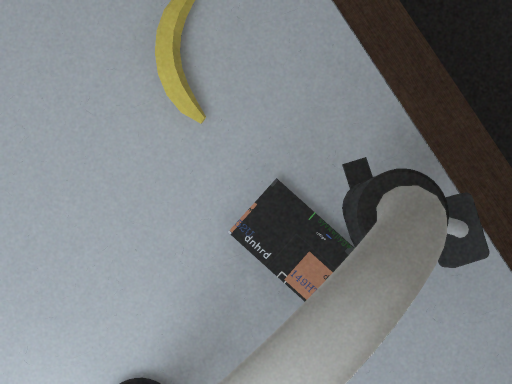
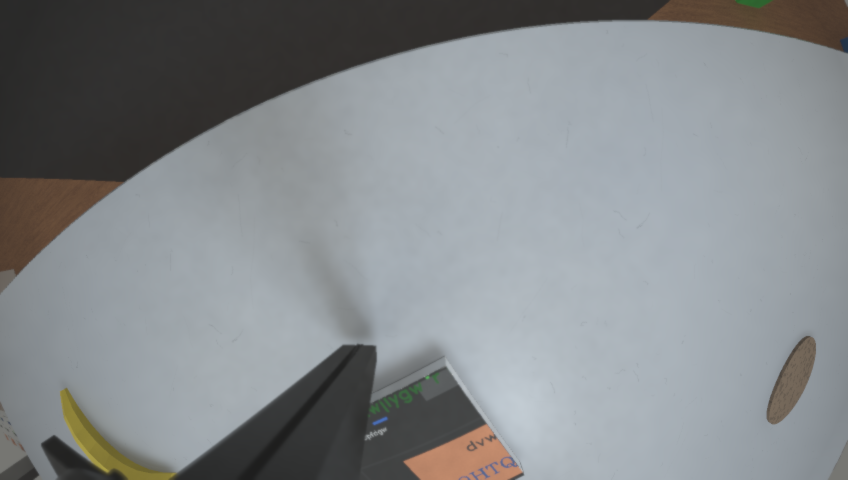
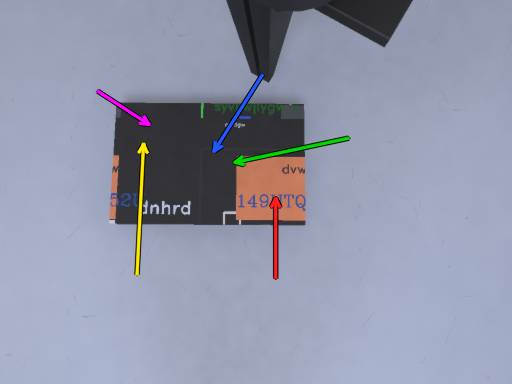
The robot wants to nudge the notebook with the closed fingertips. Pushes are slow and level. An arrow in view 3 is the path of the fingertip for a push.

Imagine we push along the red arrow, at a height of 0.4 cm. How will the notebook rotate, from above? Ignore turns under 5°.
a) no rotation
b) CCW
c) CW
b
